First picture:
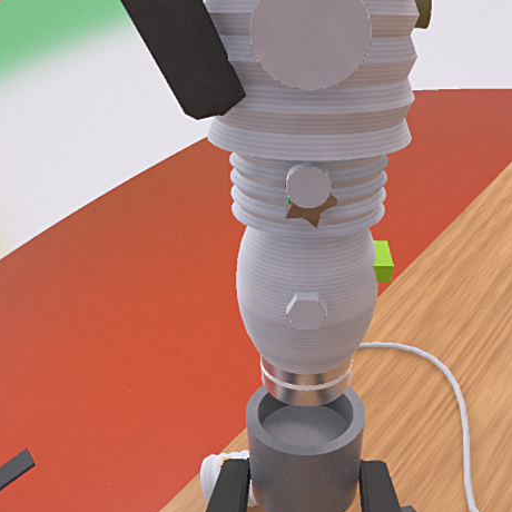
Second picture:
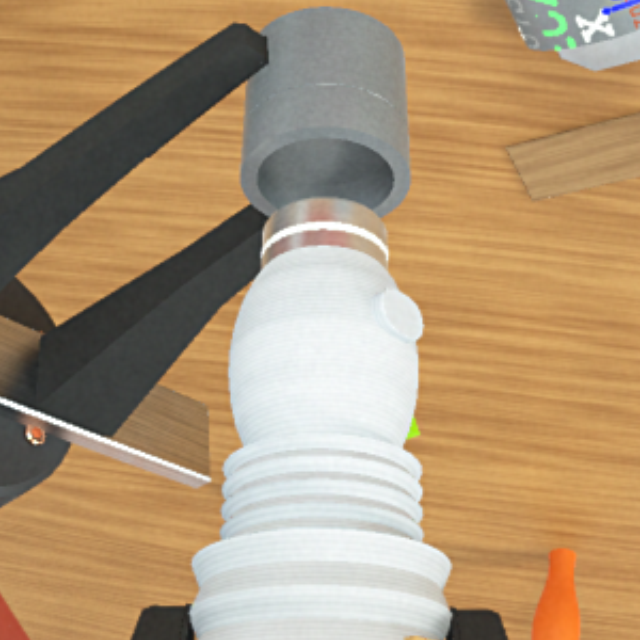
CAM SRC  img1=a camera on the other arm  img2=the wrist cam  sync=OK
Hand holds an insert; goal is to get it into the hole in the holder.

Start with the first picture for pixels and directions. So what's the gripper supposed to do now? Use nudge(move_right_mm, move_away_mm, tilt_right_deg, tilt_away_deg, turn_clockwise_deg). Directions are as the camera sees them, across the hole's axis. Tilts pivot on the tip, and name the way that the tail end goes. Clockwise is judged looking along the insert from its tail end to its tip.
nudge(0.0, 0.0, 0, 0, 0)
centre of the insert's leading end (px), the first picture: (306, 378)
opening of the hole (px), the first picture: (305, 411)
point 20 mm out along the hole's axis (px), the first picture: (306, 332)
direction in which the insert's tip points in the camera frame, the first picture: [-0.01, 0.82, 0.57]
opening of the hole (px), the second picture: (325, 181)
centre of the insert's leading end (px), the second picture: (324, 231)
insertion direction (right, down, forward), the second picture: [0.02, -0.89, 0.45]
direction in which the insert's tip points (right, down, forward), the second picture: [0.02, -0.89, 0.45]
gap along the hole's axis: 9.0 mm
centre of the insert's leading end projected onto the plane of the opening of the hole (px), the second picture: (325, 181)
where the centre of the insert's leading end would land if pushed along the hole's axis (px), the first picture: (305, 411)
